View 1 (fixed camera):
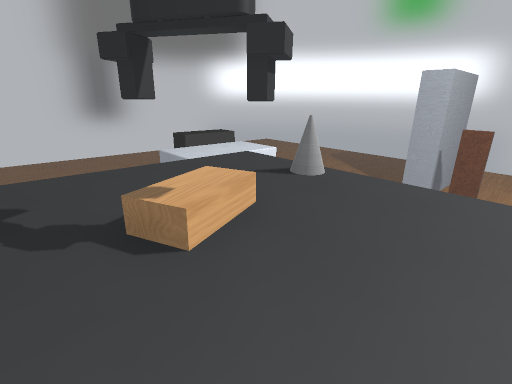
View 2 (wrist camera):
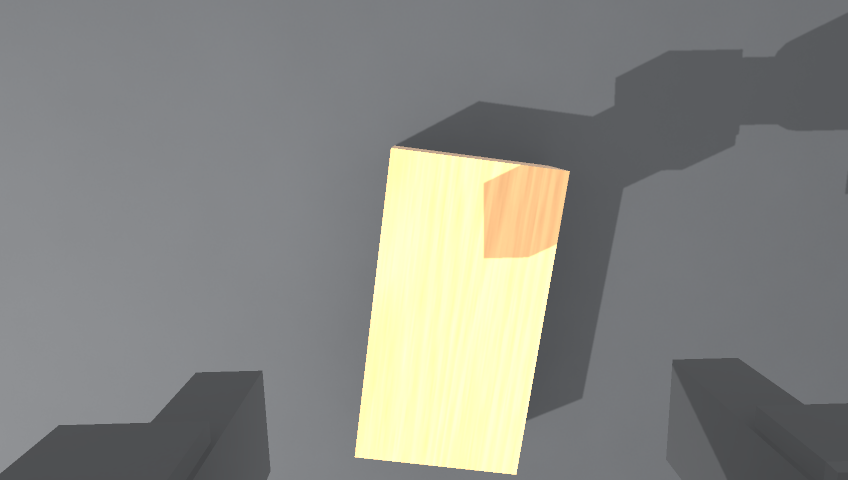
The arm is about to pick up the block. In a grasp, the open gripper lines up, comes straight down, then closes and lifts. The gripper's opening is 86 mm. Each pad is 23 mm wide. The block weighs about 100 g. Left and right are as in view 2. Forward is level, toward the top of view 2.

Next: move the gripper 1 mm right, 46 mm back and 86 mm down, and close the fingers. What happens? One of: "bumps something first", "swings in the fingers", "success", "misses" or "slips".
success

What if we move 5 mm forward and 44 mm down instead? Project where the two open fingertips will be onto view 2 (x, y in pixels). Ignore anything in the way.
(306, 325) and (601, 318)

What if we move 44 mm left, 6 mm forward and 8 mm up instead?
(33, 414) and (468, 402)

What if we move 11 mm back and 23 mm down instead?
(292, 414) and (625, 404)

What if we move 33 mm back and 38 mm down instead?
(306, 458) and (601, 449)

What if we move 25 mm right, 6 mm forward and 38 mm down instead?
(390, 331) and (697, 323)

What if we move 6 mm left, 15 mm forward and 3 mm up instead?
(232, 359) and (651, 348)

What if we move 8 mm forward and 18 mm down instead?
(285, 349) and (636, 340)
